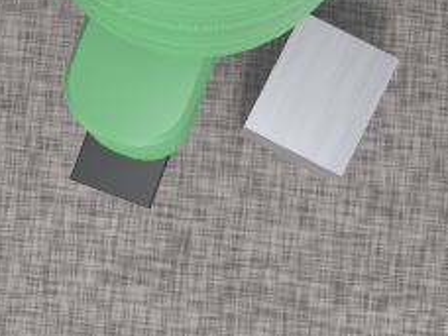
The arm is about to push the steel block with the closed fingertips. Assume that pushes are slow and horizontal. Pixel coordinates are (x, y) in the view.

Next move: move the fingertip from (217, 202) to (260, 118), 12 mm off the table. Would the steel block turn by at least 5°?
Yes
